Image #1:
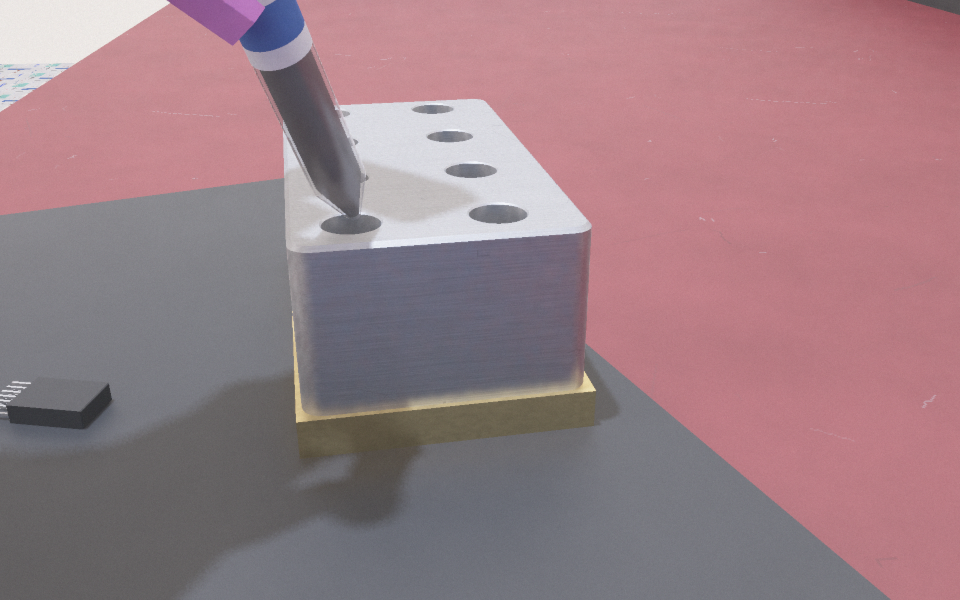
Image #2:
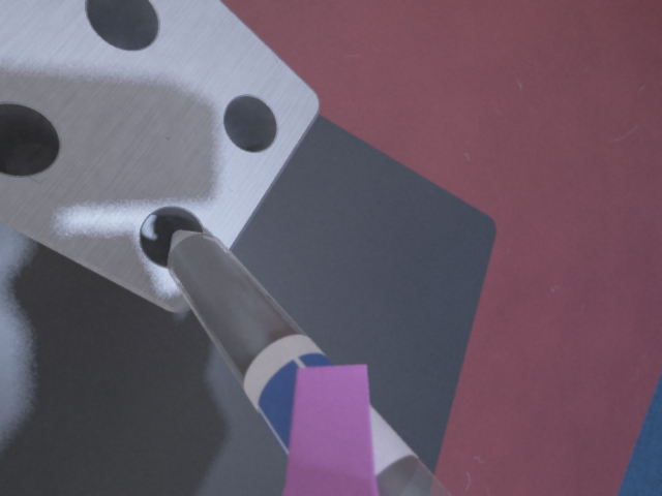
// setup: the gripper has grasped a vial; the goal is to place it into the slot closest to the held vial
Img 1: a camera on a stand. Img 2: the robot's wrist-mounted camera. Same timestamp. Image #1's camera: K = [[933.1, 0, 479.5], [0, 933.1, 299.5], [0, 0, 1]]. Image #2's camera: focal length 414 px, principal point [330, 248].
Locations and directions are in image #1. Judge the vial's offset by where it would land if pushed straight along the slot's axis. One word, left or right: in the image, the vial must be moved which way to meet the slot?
left

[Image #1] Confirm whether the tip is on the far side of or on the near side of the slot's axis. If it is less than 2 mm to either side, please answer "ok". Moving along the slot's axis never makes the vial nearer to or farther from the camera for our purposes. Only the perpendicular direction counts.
ok

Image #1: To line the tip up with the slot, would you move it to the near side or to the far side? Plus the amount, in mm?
far side, 0.6 mm

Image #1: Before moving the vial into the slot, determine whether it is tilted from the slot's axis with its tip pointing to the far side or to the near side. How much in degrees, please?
far side, 24 degrees

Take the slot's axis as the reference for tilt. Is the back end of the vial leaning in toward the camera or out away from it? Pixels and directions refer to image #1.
toward
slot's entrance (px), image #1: [351, 222]
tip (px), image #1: [354, 215]
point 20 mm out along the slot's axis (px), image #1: [346, 148]
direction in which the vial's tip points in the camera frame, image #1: [0.20, 0.62, 0.76]
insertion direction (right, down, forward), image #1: [0.00, 0.90, 0.43]
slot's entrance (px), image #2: [173, 237]
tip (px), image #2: [179, 236]
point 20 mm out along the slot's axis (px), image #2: [190, 238]
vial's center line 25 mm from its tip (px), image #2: [218, 286]
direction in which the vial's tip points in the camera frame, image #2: [-0.59, -0.46, 0.66]
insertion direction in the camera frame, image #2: [-0.51, -0.03, 0.86]
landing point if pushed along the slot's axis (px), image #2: [177, 236]
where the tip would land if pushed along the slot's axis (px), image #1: [354, 223]
